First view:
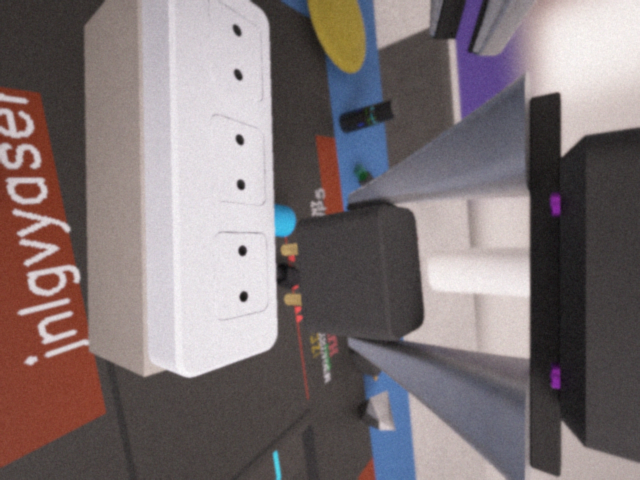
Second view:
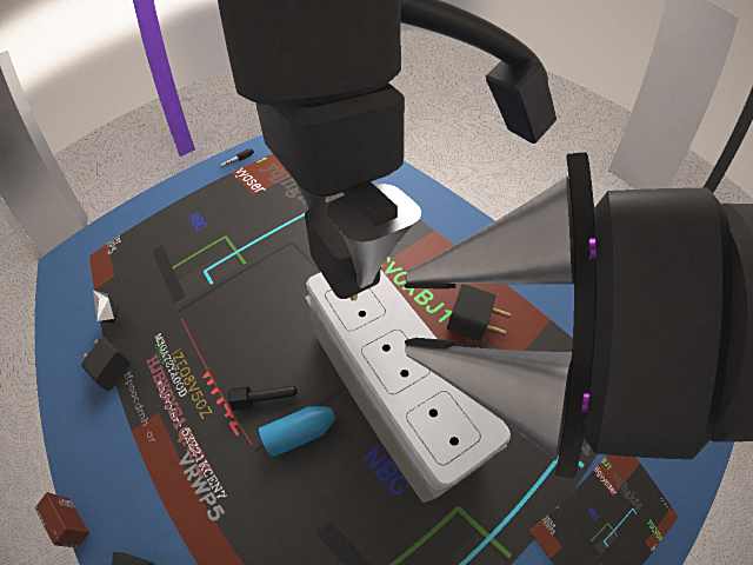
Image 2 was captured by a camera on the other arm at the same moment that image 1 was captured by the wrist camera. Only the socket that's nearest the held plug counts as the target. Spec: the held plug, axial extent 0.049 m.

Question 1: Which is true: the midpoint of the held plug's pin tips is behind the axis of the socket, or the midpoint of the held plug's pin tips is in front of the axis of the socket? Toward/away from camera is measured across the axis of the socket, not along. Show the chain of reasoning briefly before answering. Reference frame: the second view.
The second view: tip at (345, 286), socket at (354, 303)
The first view: tip at (285, 274), socket at (243, 273)
Let g be the gap along the axis, d the offset away from the second view's camera, and s the offset to the right in the second view
s ≈ -4.3 mm
In the second view it looks 10.1 mm out along the axis: 0.58 g + 0.82 d + 0.01 s = 10.1
In the first view it looks 16.2 mm out along the axis: 0.64 g - 0.23 d - 0.74 s = 16.2
Solving: g = 19.8 mm, d = -1.6 mm
=> In front
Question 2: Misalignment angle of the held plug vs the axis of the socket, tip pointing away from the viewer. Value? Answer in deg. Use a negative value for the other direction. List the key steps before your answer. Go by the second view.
If it were straight, the held plug would be seen about 38° from end-on
It's seen about 35° from end-on
Its back end leans 38 - 35 = 3° toward the viewer, so its tip points away from the viewer
=> 3
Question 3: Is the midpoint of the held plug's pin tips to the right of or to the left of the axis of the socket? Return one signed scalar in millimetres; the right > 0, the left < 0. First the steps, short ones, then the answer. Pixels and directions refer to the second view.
Tip at (345, 286), socket at (354, 303)
Gap along the axis ≈ 19.9 mm
Pushed straight in, it lands at (348, 305)
Its miss has a component of 6.9 px to the left
Scale that way ≈ 1.6 px/mm
Offset = 6.9 / 1.6 = 4.3 mm
=> -4.3
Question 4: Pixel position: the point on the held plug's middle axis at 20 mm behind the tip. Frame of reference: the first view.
(326, 272)
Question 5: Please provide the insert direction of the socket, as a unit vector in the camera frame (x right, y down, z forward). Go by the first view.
[-0.79, 0.04, 0.61]
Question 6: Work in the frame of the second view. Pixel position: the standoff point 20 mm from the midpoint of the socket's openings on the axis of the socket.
(352, 283)
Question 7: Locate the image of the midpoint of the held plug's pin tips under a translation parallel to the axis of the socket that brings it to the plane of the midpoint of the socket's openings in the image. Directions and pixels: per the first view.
(251, 273)
